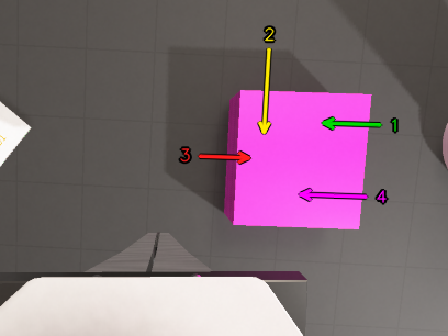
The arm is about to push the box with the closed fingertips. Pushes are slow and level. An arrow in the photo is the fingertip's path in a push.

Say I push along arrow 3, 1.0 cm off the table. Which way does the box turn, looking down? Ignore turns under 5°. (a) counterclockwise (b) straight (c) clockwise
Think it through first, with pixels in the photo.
The push goes from [200, 156] to [248, 157].
In the photo, it goes mostly right.
The center of mass is at [289, 160].
The push's line passes through the center of mass.
Pushing right, through the center of mass, slides it with almost no turn.
Answer: b
